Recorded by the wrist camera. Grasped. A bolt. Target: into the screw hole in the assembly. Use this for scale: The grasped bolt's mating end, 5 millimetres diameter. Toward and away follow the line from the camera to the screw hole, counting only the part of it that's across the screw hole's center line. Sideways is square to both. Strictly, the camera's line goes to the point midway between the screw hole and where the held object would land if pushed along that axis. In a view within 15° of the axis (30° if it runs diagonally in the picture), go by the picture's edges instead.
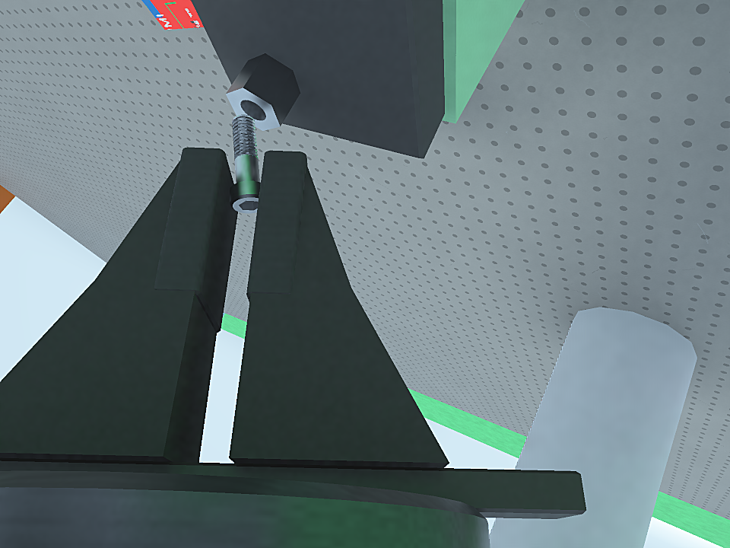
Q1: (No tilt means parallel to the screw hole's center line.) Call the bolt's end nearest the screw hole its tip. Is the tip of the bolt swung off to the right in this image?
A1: No.

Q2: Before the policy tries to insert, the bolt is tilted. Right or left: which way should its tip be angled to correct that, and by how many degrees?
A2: Right, 28 degrees

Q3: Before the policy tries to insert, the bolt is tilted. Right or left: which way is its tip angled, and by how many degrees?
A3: Left, 28 degrees

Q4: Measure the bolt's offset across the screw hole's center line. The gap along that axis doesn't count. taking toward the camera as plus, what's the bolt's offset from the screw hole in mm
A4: -0.7 mm
